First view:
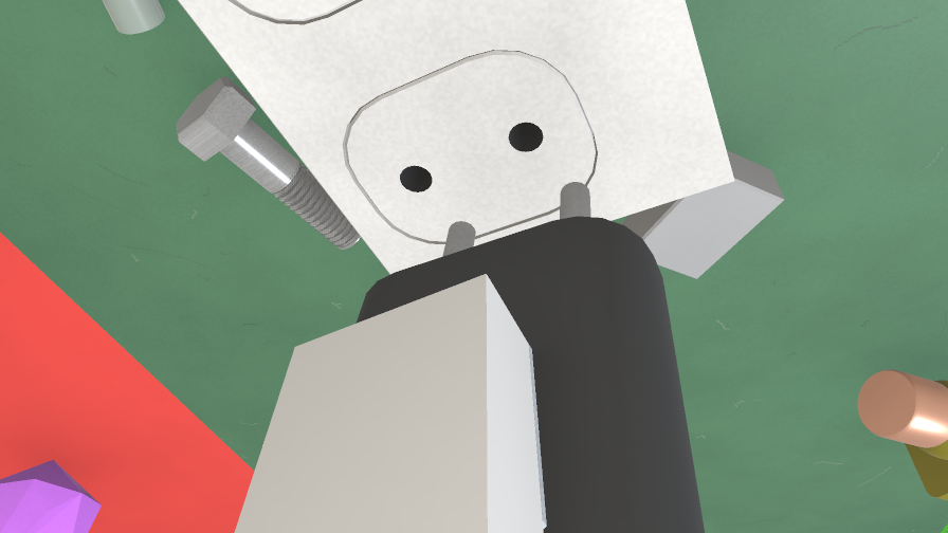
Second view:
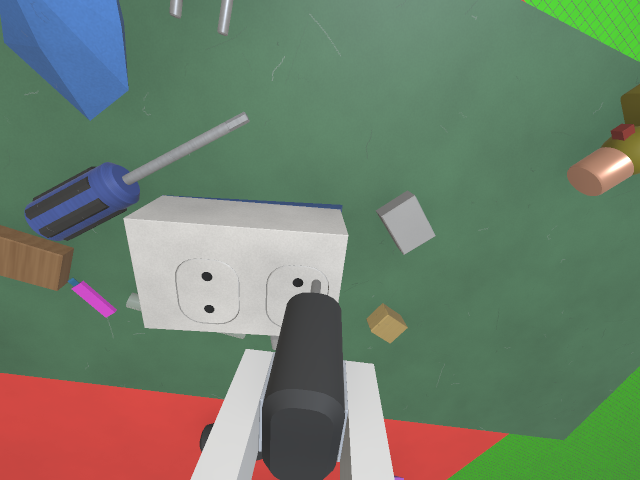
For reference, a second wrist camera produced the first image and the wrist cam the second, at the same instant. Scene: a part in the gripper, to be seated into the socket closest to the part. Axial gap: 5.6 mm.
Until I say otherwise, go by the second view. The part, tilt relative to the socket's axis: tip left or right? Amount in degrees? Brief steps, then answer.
Tip at (314, 299)
50 mm back along its center line: (304, 397)
If it were straight, that would be at (317, 396)
The difference has a component of 13.0 px left
At about 3.19 px/mm, that's 13.0 / 3.19 = 4.1 mm
Its tail end leans asin(4.1 / 50) = 5° that way, so its tip points right
Answer: 5° right
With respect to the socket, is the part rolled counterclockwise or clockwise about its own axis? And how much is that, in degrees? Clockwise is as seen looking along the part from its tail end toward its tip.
1° counterclockwise
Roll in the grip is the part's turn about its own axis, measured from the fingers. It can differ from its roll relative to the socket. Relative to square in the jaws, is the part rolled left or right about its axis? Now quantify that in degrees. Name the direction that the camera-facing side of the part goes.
0°
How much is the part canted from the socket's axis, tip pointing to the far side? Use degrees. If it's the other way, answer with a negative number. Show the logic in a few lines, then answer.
Tip at (314, 299)
50 mm back along its center line: (304, 397)
If it were straight, that would be at (317, 396)
The difference has a component of 2.2 px to the far side
At about 2.19 px/mm, that's 2.2 / 2.19 = 1.0 mm
Its tail end leans asin(1.0 / 50) = 1° that way, so its tip points to the near side
Answer: -1
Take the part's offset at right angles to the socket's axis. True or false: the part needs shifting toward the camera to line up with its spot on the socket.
False
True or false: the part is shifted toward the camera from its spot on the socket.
True
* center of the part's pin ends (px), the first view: (516, 212)
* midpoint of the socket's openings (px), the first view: (469, 158)
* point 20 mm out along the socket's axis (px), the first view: (461, 244)
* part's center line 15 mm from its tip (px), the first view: (510, 274)
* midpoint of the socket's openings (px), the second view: (296, 299)
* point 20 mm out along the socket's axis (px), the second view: (294, 326)
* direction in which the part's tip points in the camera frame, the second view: [0.07, -0.43, 0.90]
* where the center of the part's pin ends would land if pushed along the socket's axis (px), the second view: (314, 292)
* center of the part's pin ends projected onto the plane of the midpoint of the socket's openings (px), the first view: (517, 190)
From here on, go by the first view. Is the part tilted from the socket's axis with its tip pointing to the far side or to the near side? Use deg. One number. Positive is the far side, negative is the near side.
3
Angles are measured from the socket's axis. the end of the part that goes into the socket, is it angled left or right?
right
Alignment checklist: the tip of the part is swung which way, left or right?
right
